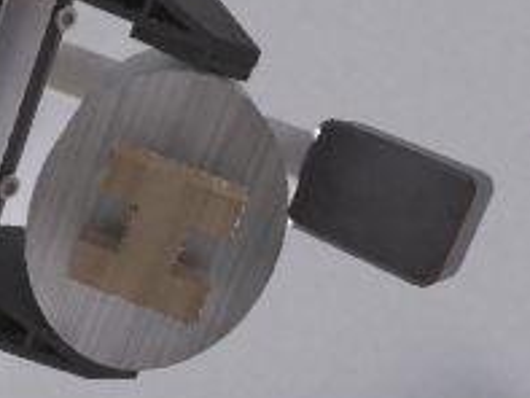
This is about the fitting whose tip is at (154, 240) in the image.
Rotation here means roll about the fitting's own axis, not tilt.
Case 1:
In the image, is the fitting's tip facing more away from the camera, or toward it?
Toward

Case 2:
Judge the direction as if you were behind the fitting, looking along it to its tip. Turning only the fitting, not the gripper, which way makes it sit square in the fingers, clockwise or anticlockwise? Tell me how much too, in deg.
Clockwise, 1°

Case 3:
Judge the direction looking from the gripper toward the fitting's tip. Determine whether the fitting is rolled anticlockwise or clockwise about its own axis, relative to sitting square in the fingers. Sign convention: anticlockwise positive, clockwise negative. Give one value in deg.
1

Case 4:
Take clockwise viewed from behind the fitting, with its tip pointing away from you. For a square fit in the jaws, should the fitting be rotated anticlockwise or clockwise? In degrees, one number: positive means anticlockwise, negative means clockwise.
-1
